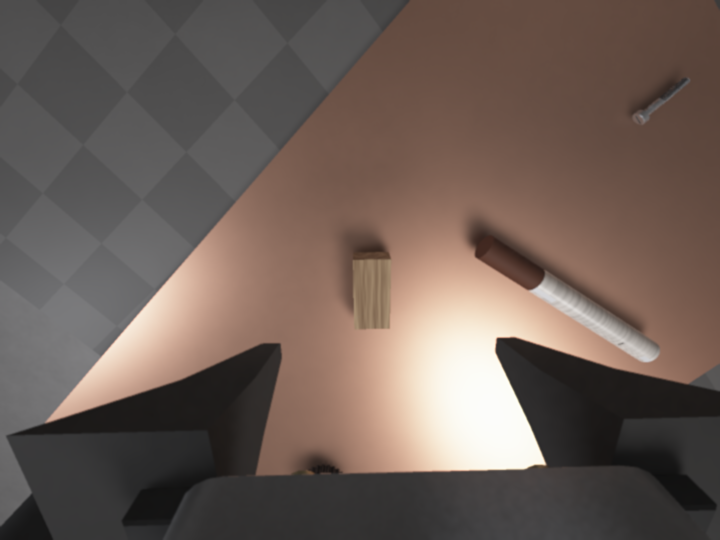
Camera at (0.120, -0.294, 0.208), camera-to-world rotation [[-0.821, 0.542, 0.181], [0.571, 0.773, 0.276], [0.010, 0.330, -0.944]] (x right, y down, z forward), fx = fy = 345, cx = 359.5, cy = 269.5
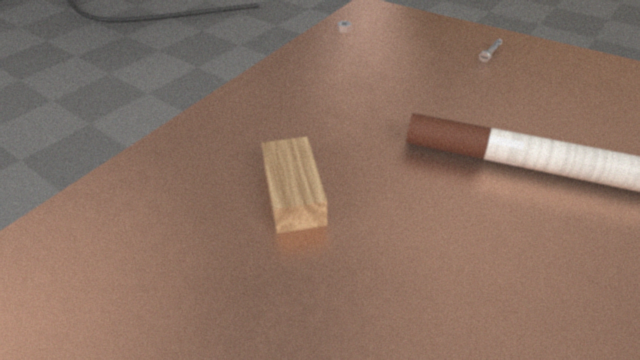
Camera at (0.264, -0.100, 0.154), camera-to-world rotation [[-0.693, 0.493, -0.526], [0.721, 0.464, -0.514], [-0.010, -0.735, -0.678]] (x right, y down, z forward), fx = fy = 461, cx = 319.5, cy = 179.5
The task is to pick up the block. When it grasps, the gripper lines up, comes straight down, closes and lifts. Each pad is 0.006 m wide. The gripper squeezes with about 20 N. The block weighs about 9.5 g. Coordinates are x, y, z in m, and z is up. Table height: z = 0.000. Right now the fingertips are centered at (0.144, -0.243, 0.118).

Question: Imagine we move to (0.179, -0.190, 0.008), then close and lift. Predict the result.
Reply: The fingers miss it, and close on air.

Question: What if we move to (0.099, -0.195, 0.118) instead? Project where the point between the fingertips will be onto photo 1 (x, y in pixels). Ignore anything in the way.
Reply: (592, 382)

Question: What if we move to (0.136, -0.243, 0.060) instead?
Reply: (391, 269)

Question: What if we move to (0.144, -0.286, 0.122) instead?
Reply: (297, 235)

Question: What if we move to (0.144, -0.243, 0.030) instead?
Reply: (373, 258)
